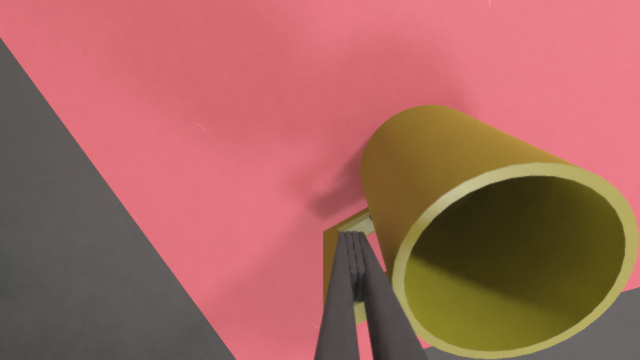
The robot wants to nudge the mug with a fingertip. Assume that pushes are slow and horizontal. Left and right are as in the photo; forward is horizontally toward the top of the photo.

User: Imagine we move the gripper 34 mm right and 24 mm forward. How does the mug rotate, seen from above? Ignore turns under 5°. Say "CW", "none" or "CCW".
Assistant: CW

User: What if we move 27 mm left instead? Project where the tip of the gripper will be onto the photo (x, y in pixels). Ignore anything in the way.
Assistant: (275, 243)

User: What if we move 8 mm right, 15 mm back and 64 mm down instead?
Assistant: (354, 202)
